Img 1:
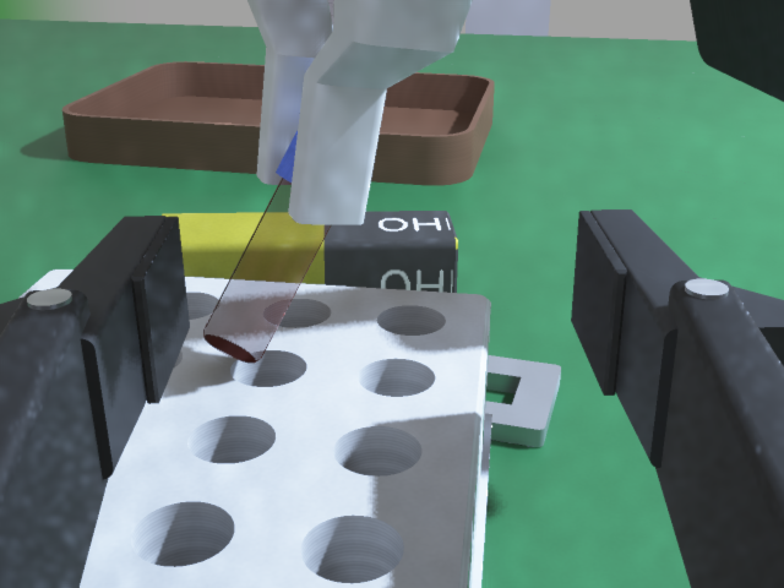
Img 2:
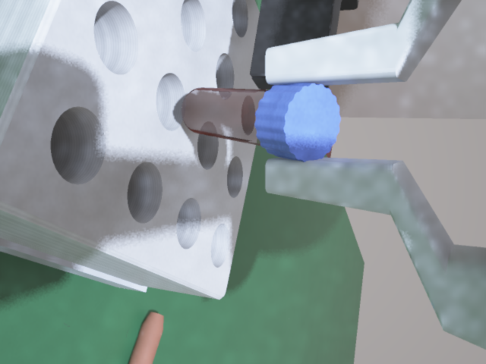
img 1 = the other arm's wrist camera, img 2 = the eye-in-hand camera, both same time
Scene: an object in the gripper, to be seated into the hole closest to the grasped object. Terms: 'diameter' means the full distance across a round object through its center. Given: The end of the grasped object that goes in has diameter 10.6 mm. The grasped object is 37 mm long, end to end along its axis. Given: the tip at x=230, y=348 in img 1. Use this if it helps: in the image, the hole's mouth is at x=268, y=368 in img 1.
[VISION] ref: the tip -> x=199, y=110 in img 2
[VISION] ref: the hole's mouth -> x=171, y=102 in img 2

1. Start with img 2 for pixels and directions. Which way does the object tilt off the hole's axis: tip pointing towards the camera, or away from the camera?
away
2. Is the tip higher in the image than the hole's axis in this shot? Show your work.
Tip at x=199, y=110, hole at x=171, y=102
Gap along the axis ≈ 3.9 mm
Pushed straight in, it lands at x=184, y=110
Its miss has a component of 8.1 px down in the image
Scale that way ≈ 4.45 px/mm
Offset = 8.1 / 4.45 = 1.8 mm
=> no
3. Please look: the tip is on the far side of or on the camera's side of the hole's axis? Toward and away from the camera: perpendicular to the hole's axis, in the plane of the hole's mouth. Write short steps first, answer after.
Img 2: tip at x=199, y=110, hole at x=171, y=102
Img 1: tip at x=230, y=348, hole at x=268, y=368
Let g be the gap along the axis, d the offset away from img 2's camera, and s the offset downward in img 2
s ≈ 1.8 mm
In img 2 it looks 6.3 mm out along the axis: 0.86 g + 0.51 d - 0.01 s = 6.3
In img 1 it looks -6.1 mm across the axis (right is positive): -0.96 d - 0.26 s = -6.1
Solving: g = 3.9 mm, d = 5.9 mm
=> far side
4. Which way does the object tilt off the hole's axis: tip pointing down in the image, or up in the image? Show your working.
Tip at x=199, y=110
30 mm back along its center line: x=286, y=120
If it were straight, that would be at x=329, y=111
The difference has a component of 7.8 px down in the image
At about 5.25 px/mm, that's 7.8 / 5.25 = 1.5 mm
Its tail end leans asin(1.5 / 30) = 3° that way, so its tip points up in the image
=> up
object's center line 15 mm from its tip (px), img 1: x=271, y=268
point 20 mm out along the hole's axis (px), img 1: x=262, y=256
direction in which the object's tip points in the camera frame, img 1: [-0.47, 0.87, 0.11]
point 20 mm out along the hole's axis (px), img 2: x=256, y=102
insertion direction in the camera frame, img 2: [-0.93, -0.07, 0.36]
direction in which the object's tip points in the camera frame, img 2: [-0.59, -0.19, 0.78]
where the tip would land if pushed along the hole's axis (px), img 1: x=231, y=369
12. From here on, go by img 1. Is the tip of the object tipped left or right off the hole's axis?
left
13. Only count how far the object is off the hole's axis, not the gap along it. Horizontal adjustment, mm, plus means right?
6.1 mm
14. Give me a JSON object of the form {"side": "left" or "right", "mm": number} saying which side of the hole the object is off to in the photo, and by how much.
{"side": "left", "mm": 6.1}
